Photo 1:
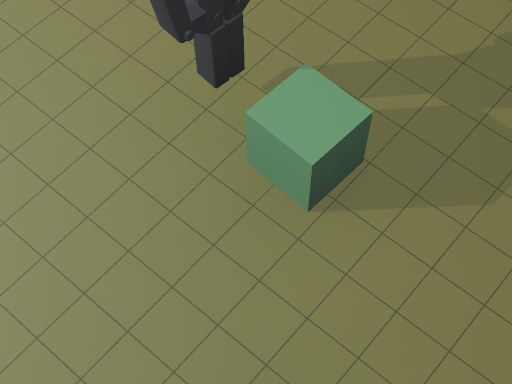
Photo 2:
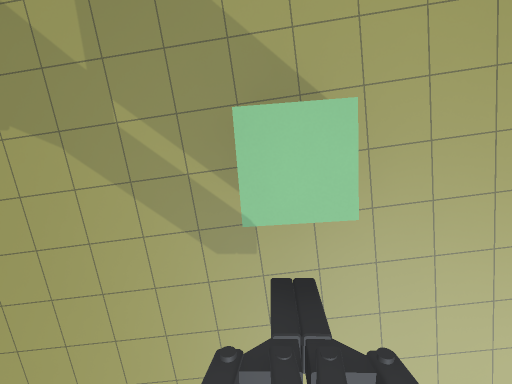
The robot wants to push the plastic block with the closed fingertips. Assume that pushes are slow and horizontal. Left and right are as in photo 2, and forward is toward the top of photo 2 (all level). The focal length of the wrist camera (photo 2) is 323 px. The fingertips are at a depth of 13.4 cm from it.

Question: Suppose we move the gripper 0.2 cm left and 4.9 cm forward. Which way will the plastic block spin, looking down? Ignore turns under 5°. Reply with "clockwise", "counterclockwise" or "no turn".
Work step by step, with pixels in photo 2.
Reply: The push goes from [292, 293] to [291, 175].
In photo 2, it goes mostly up.
The center of mass is at [292, 158].
The push's line passes through the center of mass.
Pushing up, through the center of mass, slides it with almost no turn.
Answer: no turn

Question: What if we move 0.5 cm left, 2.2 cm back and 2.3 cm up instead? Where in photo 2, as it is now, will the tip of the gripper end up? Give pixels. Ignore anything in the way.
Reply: [281, 381]

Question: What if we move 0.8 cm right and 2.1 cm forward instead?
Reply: [313, 245]
